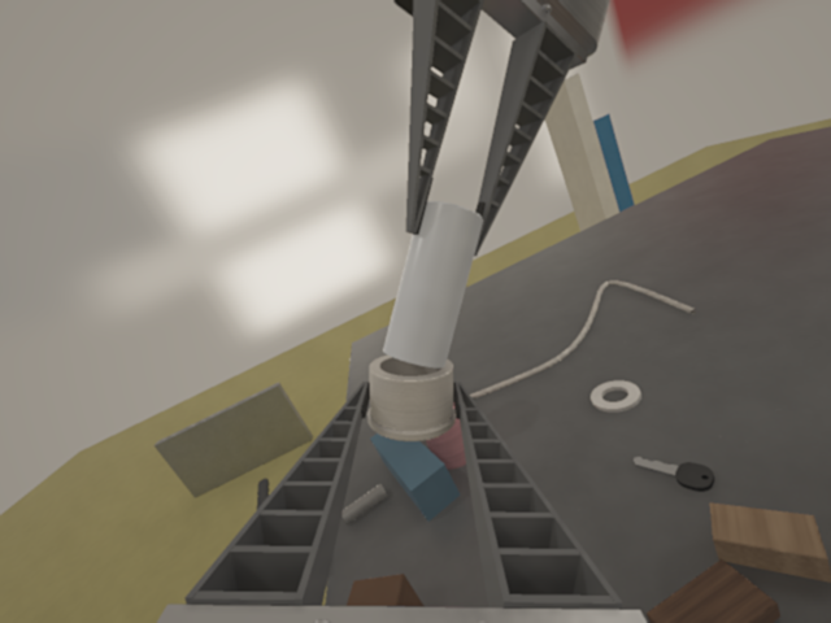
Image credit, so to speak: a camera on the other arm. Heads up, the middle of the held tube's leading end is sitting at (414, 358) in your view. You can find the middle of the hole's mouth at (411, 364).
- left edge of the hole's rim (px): (379, 365)
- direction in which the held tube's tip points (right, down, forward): [-0.25, 0.97, 0.04]
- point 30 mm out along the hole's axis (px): (410, 305)
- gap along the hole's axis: 5 mm
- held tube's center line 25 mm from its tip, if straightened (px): (413, 307)

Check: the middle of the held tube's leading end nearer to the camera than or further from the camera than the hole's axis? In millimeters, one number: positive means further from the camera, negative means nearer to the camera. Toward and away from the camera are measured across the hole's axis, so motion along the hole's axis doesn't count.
-4

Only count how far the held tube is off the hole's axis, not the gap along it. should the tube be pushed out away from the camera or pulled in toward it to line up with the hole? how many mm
pushed out away from the camera, 4 mm

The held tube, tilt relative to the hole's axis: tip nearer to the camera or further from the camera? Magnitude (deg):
8.8° nearer

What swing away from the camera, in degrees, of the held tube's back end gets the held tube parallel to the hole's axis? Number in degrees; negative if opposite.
-8.8

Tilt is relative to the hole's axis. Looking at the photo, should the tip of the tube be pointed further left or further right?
It should be pointed further right.

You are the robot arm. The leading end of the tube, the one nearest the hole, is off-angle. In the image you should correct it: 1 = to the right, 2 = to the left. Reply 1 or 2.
1
